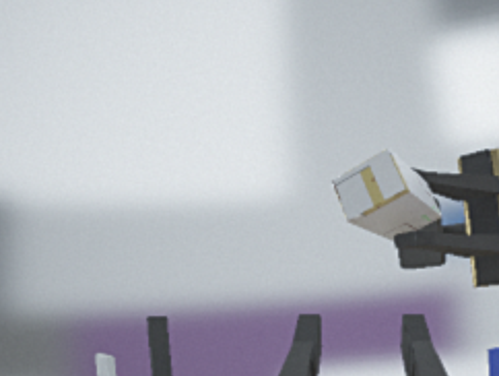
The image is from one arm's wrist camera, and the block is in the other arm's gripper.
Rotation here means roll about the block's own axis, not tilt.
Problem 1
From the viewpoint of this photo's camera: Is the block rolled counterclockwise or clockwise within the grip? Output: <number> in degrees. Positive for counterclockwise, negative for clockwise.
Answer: 19
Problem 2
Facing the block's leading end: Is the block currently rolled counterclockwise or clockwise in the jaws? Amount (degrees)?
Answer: counterclockwise, 19°
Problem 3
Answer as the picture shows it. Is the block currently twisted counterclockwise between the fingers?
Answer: yes
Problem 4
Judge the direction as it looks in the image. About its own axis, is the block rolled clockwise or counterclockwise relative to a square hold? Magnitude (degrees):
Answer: counterclockwise, 19°
